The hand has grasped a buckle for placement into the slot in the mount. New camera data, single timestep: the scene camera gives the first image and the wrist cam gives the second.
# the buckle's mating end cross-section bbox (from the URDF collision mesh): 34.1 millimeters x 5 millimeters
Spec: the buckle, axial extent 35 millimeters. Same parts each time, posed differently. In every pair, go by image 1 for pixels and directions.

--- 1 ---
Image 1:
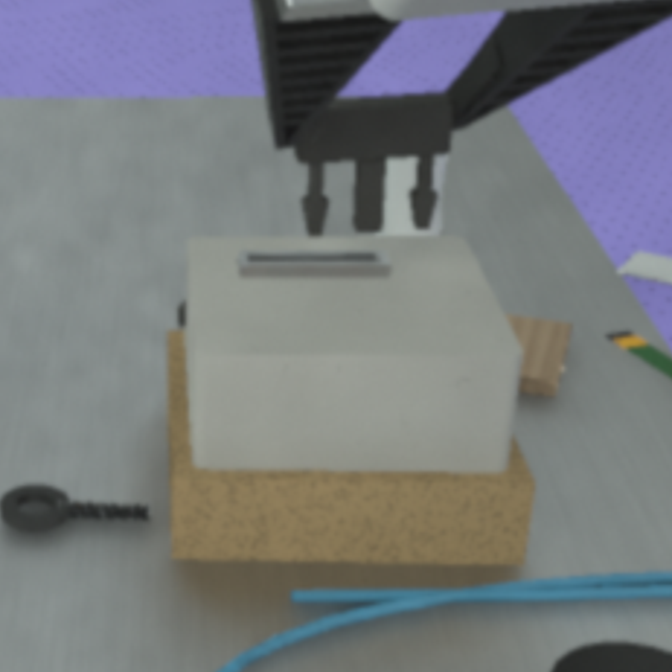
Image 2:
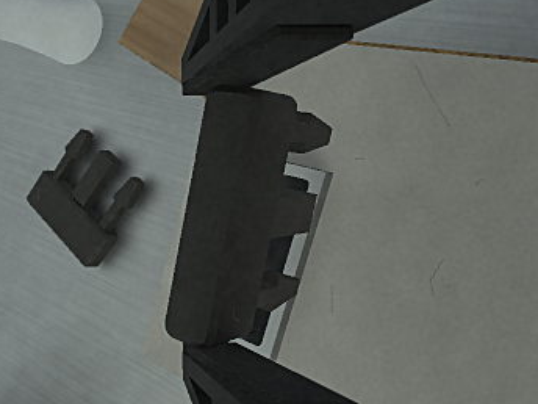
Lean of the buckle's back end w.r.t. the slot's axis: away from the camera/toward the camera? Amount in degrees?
4° toward

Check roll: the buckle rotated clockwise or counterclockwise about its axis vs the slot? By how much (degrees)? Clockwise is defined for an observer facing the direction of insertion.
4° counterclockwise

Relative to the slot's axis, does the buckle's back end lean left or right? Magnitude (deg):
1° left

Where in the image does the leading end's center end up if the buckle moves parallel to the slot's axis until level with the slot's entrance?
[364, 267]

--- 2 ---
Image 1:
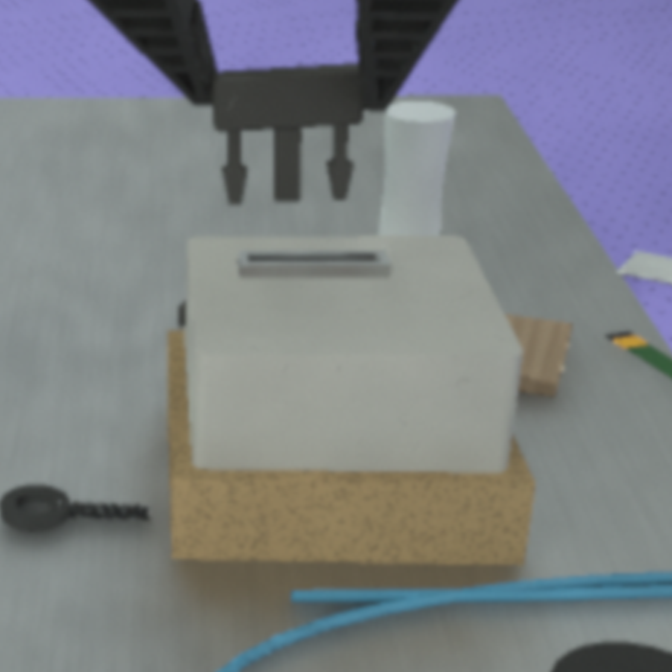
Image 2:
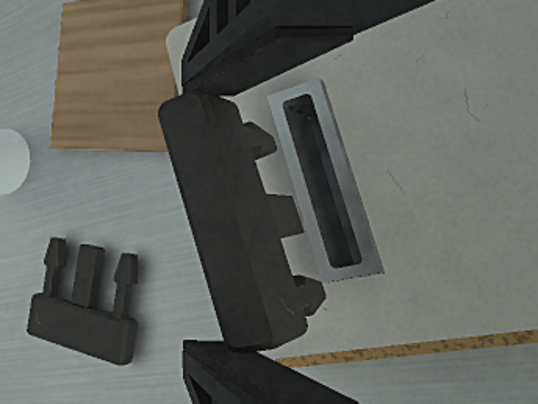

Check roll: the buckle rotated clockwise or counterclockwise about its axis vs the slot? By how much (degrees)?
1° counterclockwise

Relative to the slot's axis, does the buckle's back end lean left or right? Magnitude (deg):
2° left

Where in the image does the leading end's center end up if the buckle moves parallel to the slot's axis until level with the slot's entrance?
[284, 251]

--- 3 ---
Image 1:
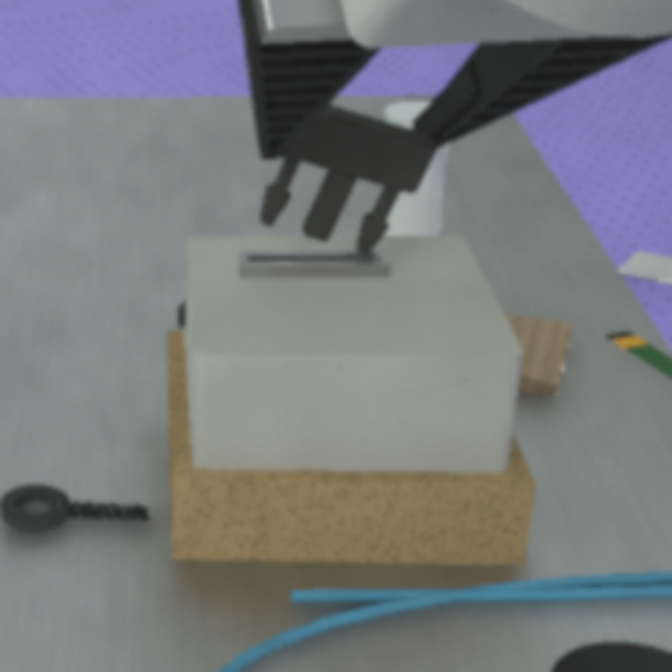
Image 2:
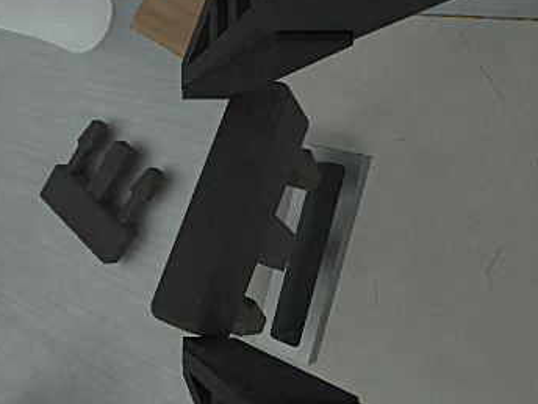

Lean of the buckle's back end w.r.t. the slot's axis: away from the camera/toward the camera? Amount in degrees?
5° toward

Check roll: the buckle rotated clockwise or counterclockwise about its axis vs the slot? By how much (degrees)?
0°

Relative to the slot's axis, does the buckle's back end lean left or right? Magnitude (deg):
19° right

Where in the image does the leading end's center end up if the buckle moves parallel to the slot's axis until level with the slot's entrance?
[313, 253]
